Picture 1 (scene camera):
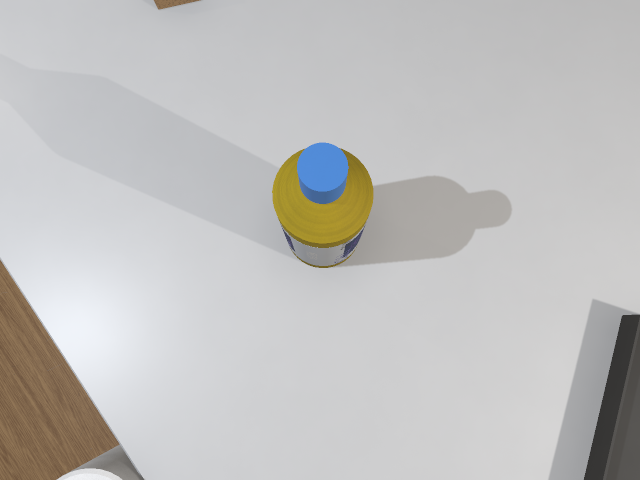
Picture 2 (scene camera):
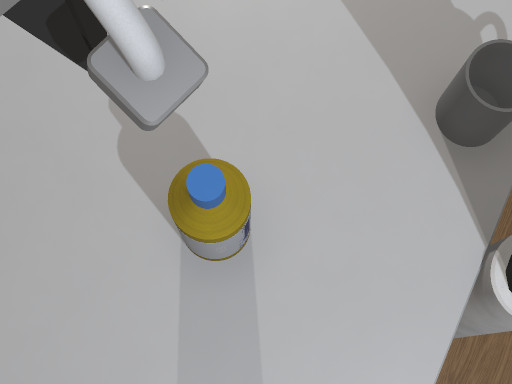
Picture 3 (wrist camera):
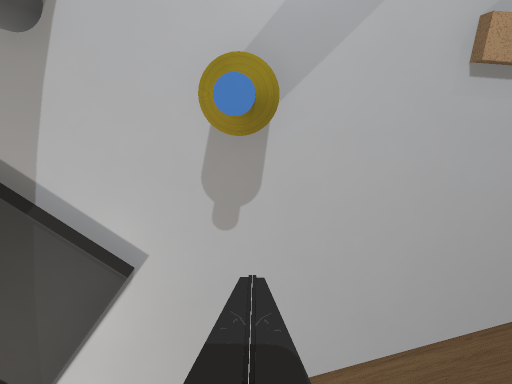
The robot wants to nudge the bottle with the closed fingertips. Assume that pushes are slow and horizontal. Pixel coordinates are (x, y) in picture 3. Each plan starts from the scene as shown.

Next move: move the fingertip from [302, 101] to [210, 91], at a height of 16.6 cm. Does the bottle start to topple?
Yes

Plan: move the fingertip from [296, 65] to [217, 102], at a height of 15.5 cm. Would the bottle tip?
Yes.
